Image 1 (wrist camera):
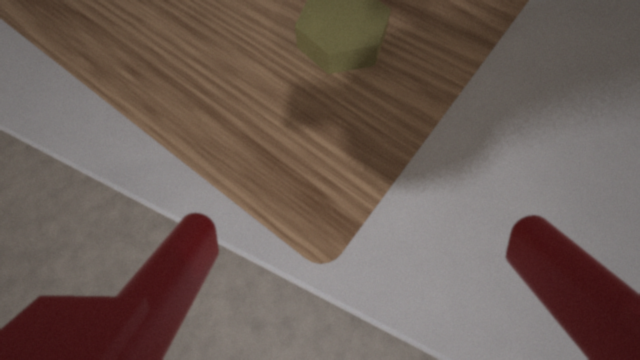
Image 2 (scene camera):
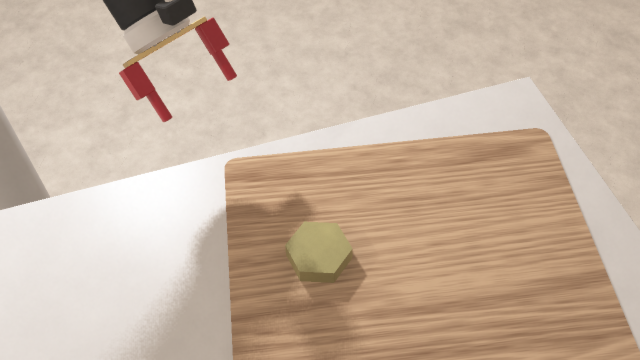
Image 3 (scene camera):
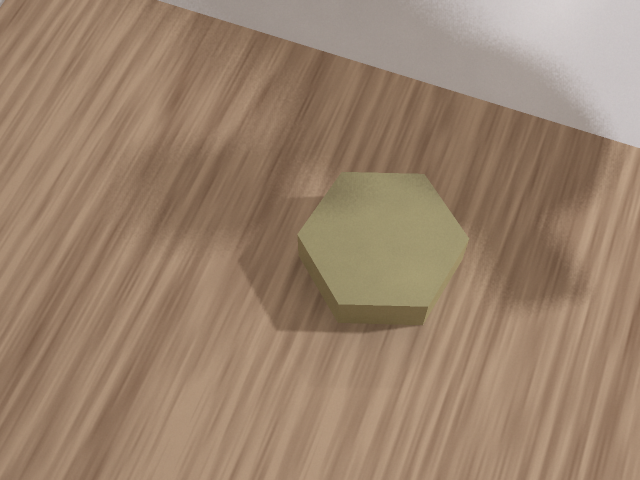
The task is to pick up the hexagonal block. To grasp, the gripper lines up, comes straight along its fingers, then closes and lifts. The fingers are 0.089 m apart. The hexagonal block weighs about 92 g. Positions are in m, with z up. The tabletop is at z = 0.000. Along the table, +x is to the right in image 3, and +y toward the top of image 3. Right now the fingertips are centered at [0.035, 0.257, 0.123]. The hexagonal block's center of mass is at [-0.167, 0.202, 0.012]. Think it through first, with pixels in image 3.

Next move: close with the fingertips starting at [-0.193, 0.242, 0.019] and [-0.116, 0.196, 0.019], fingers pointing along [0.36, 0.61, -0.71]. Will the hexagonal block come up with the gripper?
Open fingertips: [328, 169] and [488, 251]
Their height above the table: 0.019 m
Way in: clear.
The fingers overlap it by 0.015 m from their tips.
Width at the pads: 0.070 m
Once gripped, the pads press on it head-on.
Weight: about 92 g
Center of mass: [381, 247]
The pads can hold that.
Answer: Yes.
